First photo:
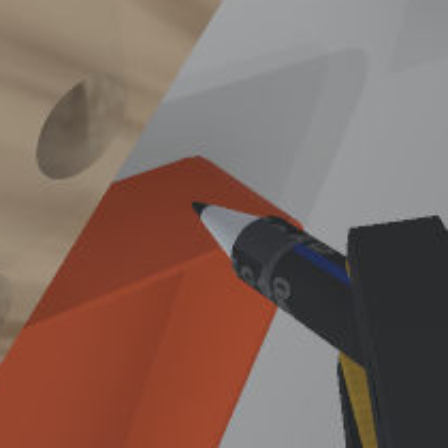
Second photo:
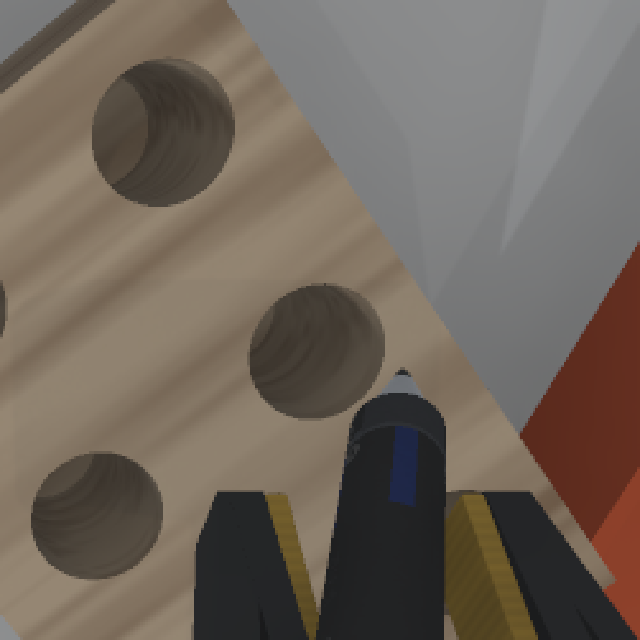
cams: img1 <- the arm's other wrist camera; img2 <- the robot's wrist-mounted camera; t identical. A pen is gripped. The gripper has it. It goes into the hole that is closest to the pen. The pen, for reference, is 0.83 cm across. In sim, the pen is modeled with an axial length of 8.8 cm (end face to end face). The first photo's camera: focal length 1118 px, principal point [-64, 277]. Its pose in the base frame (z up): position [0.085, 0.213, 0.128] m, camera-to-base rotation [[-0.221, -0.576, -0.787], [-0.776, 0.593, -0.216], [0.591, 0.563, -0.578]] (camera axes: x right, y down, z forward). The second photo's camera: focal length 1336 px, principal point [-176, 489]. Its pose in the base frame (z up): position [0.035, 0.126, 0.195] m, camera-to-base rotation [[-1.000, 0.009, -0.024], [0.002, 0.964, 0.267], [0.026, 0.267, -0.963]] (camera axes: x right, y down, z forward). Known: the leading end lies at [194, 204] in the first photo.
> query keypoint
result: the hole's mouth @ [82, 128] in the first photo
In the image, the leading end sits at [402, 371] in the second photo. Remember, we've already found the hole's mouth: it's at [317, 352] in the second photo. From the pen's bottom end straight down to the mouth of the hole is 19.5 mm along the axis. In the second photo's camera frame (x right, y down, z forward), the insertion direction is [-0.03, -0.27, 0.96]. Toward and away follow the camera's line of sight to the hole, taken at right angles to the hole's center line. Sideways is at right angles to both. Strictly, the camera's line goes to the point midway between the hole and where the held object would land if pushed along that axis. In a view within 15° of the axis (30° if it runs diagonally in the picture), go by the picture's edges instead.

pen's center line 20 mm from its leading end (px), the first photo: [282, 262]
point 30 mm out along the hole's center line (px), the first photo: [249, 249]
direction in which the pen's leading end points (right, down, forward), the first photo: [-0.29, -0.38, 0.88]
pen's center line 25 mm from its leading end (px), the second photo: [393, 473]
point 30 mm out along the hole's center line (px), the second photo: [436, 405]
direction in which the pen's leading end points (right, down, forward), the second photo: [0.39, -0.43, 0.82]
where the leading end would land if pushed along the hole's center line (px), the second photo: [329, 341]
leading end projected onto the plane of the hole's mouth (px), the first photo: [90, 129]
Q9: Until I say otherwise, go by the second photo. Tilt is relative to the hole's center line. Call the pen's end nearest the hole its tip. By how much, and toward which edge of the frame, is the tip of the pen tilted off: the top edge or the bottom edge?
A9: 20° toward the top edge
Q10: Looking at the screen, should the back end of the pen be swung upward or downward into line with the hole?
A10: upward
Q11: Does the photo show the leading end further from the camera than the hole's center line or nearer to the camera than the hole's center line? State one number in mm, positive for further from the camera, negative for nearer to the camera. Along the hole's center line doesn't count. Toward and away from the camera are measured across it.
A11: 0.7
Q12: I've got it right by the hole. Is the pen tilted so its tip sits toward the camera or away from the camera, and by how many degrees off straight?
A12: Tip away from the camera, 19°
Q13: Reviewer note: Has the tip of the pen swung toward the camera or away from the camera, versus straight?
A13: The tip has swung 19° away from the camera.
